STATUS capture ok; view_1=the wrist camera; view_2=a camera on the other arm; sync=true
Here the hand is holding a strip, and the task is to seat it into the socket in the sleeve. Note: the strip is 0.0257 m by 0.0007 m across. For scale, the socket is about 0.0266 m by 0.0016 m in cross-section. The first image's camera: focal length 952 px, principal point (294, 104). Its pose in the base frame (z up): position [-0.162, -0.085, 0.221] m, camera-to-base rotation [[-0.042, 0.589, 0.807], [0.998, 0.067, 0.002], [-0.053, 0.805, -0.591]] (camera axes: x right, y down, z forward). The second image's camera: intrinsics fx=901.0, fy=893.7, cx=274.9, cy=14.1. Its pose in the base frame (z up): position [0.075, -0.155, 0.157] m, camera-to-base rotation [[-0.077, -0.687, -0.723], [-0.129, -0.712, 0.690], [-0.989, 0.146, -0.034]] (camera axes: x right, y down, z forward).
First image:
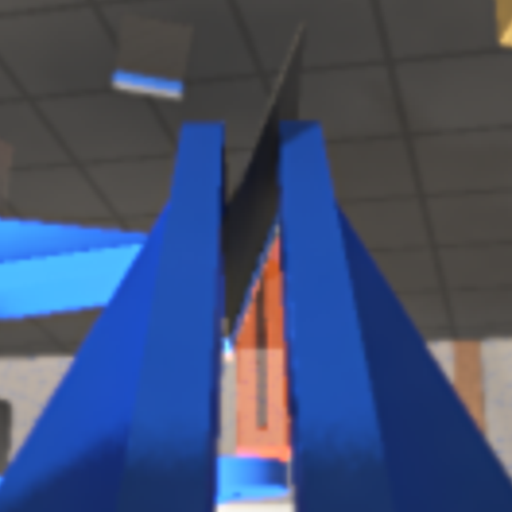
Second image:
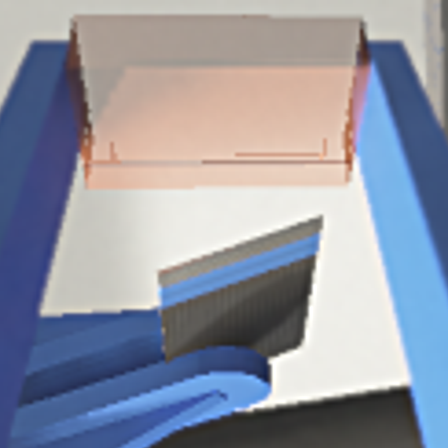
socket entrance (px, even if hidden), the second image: (219, 162)
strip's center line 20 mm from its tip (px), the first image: (261, 217)
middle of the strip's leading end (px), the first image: (261, 272)
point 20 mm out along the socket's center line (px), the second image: (218, 242)
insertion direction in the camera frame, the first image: [-0.03, 0.48, 0.87]
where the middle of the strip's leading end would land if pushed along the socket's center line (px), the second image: (245, 163)
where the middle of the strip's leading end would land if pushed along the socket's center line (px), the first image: (260, 315)
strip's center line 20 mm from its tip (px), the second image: (239, 308)
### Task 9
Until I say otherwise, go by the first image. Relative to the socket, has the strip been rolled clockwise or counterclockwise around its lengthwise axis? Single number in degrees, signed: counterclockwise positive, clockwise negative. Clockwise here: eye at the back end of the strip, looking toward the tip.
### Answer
-20.4
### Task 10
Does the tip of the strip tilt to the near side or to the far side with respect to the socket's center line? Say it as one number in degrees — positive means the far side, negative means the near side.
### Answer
0.0
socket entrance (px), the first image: (261, 336)
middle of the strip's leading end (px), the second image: (242, 244)
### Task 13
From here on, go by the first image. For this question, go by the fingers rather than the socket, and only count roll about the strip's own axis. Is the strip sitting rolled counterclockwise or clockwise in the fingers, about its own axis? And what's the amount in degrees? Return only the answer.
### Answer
clockwise, 20.4°
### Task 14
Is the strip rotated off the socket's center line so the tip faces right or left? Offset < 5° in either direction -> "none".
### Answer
none
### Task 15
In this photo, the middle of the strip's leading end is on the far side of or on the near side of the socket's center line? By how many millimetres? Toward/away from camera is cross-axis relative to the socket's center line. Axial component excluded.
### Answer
far side, 3.4 mm
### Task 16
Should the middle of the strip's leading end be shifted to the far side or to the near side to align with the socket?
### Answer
near side
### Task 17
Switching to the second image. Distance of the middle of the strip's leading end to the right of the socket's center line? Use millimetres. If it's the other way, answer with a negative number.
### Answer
3.4
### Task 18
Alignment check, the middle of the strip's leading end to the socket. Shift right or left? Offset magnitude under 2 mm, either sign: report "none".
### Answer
left
